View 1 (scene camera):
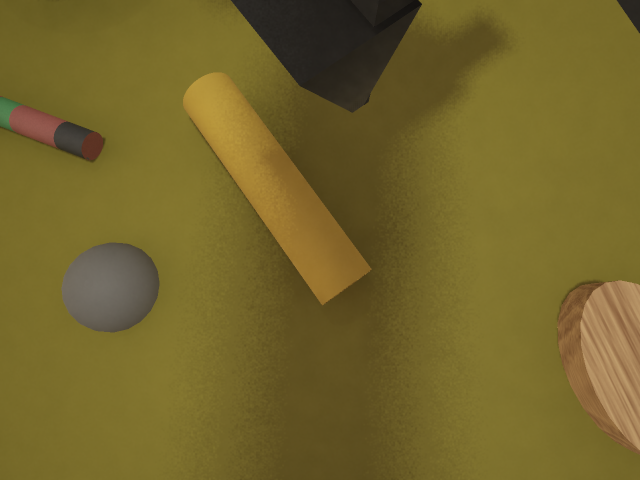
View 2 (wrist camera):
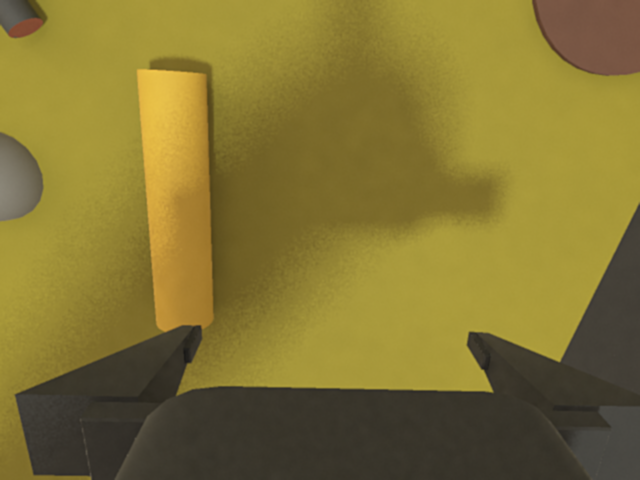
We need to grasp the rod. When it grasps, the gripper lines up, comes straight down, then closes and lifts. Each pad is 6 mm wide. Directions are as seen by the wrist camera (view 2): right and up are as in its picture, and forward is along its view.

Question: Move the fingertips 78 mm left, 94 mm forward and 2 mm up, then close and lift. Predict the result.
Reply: It's held firmly, and lifts cleanly.

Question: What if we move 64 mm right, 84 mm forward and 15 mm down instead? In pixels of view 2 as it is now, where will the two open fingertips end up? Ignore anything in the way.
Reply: (364, 325) and (531, 329)

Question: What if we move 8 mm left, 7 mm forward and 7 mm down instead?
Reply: (185, 346) and (438, 351)
